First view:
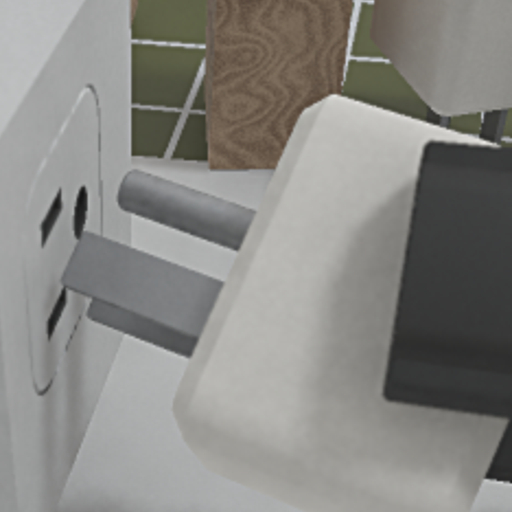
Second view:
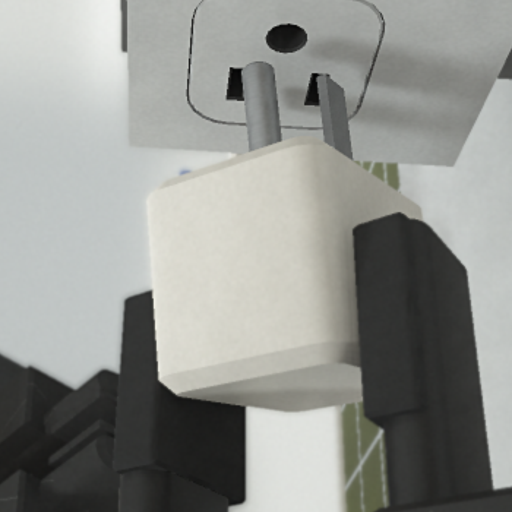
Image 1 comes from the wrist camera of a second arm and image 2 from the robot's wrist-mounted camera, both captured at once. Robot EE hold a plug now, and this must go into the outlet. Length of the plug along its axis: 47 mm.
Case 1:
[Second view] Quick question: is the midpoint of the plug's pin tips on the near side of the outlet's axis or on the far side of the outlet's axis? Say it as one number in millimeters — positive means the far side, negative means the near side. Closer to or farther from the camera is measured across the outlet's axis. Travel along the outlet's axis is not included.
-0.9
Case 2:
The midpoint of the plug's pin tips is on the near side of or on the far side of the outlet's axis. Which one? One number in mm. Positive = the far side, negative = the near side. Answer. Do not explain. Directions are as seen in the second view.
-0.9
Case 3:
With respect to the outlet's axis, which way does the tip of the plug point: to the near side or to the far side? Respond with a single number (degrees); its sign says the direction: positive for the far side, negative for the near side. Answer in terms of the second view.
-13
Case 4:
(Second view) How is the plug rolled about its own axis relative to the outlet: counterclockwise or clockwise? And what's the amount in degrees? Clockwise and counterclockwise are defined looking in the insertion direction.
Counterclockwise, 38°
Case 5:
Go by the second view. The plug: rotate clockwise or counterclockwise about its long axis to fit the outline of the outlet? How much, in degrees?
Clockwise, 38°
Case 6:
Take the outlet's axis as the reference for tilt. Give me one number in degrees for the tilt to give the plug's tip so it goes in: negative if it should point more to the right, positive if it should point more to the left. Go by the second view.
-5°
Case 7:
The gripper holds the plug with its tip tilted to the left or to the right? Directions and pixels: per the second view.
The tip is tilted to the left.
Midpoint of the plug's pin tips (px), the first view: (103, 234)
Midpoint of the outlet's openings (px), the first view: (67, 240)
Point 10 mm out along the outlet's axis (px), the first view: (153, 251)
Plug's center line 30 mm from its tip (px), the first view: (356, 328)
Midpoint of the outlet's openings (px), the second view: (281, 65)
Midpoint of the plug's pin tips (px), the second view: (277, 82)
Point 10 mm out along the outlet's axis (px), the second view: (282, 117)
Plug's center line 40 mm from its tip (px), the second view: (306, 340)
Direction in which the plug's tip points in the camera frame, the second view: [-0.09, -0.96, 0.26]
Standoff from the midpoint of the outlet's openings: 4.1 mm
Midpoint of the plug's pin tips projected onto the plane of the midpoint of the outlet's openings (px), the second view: (276, 61)
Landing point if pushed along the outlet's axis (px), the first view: (68, 230)
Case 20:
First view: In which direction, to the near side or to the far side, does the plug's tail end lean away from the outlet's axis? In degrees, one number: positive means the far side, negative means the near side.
-6
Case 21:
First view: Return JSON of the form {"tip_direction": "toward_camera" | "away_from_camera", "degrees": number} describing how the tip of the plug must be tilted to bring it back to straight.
{"tip_direction": "toward_camera", "degrees": 6}
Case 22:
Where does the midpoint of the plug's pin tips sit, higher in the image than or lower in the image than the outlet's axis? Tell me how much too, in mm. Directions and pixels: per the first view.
Higher, 1.1 mm
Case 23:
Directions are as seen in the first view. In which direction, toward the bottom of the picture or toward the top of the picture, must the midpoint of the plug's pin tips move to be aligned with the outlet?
Down
